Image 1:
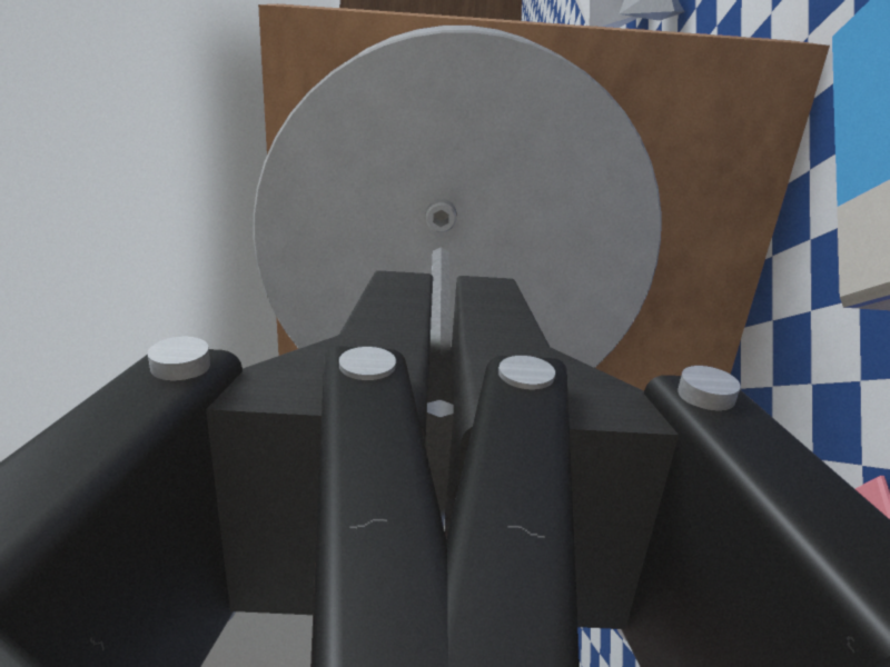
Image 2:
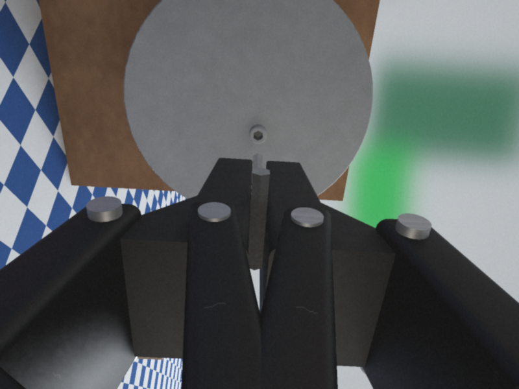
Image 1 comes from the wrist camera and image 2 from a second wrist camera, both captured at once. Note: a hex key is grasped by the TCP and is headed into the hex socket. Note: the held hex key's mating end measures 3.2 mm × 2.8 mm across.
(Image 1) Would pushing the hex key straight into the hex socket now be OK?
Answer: Yes. It's lined up and straight, so push it straight in.
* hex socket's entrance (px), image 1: (441, 218)
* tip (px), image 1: (440, 255)
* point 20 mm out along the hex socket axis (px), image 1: (440, 253)
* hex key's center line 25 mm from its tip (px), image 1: (440, 319)
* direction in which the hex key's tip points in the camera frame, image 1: [0.00, -0.46, 0.89]
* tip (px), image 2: (257, 157)
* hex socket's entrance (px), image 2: (258, 135)
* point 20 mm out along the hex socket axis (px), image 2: (257, 157)
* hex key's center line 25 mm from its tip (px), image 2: (256, 196)
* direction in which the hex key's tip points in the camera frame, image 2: [0.01, -0.46, 0.89]
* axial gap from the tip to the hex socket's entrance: 20.9 mm
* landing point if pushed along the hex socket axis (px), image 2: (258, 135)
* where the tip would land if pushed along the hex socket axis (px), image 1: (441, 219)
